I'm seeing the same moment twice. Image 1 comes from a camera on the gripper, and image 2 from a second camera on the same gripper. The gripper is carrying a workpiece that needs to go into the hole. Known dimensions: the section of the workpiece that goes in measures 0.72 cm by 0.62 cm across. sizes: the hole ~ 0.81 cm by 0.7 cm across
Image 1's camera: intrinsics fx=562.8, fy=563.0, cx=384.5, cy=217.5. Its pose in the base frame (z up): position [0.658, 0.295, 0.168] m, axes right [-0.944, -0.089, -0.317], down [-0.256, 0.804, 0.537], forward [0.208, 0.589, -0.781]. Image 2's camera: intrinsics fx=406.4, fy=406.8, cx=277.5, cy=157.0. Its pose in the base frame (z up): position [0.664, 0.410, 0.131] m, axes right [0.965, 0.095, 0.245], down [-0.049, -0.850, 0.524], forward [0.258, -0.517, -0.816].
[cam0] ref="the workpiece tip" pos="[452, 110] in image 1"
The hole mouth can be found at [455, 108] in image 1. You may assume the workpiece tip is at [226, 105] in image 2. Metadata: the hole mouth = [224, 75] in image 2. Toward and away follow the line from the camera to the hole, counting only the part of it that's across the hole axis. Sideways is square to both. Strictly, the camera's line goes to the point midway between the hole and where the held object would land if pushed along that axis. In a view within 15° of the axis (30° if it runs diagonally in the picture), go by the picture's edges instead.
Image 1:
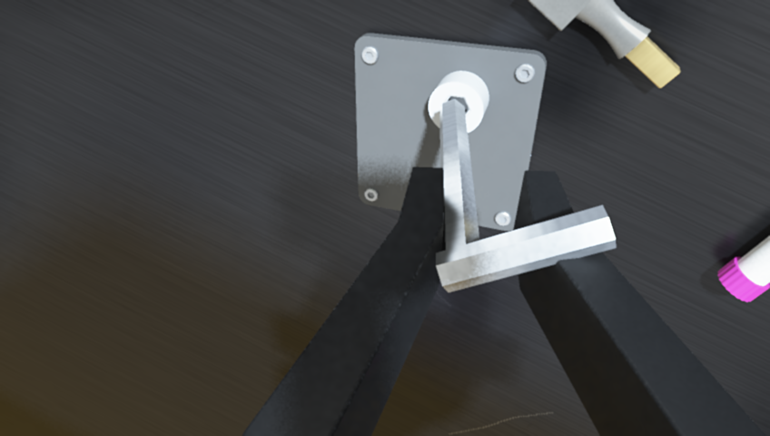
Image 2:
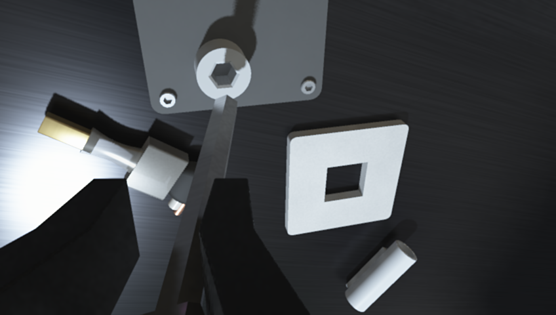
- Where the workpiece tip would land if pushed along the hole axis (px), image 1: [460, 95]
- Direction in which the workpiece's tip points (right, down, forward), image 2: [0.00, -0.56, 0.83]
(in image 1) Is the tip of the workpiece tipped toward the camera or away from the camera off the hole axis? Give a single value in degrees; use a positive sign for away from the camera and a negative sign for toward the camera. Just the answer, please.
7
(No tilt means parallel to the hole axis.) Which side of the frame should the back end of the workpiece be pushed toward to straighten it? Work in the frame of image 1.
Left
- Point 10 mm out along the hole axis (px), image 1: [447, 122]
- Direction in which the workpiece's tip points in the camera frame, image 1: [0.08, -0.54, 0.84]
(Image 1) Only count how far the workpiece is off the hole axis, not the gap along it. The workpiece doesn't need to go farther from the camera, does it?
Yes, it does.
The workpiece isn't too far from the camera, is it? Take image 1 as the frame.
No, it isn't.
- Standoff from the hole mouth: 12 mm
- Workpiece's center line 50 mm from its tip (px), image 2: [197, 229]
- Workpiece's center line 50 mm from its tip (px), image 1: [458, 205]
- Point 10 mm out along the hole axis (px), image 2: [229, 87]
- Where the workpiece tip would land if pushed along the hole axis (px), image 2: [221, 89]
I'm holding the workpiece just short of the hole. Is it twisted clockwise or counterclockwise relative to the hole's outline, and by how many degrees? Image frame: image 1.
Counterclockwise, 23 degrees.
